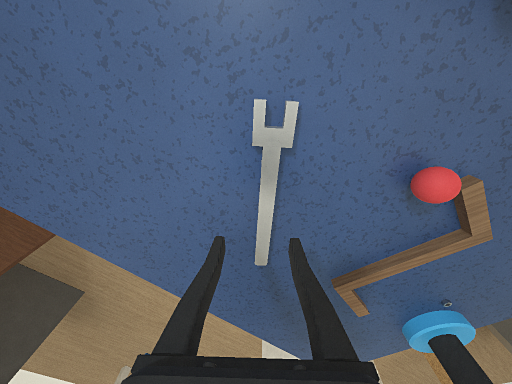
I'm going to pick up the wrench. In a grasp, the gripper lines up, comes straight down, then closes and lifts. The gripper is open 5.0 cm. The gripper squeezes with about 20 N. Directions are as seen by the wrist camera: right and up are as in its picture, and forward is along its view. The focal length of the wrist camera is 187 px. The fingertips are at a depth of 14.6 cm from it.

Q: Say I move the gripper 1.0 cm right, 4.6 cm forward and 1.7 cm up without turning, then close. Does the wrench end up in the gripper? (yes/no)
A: yes

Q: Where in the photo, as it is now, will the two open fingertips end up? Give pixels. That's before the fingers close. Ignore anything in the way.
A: (241, 215) and (290, 216)

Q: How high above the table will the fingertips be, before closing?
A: 0.5 cm
